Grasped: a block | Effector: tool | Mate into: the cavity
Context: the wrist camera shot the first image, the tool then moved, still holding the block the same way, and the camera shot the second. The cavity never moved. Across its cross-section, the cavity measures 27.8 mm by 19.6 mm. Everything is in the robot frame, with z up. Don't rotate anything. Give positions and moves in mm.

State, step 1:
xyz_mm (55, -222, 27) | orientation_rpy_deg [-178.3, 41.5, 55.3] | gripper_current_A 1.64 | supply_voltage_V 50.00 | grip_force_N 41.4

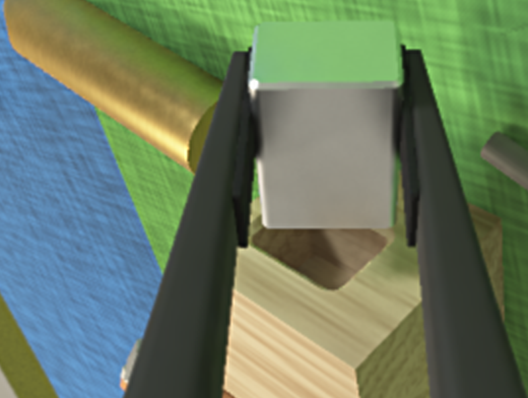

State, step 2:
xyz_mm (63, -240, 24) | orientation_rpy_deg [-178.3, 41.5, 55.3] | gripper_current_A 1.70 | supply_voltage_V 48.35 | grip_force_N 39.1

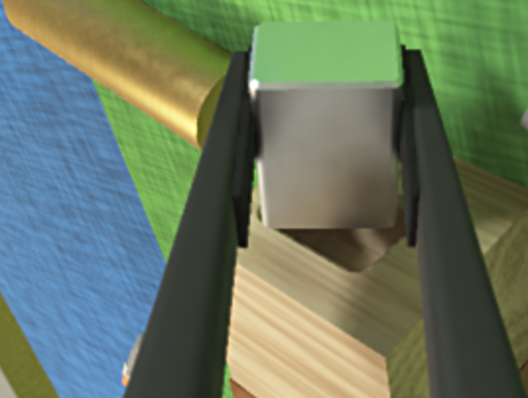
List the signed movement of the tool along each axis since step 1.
(8, -18, -3)
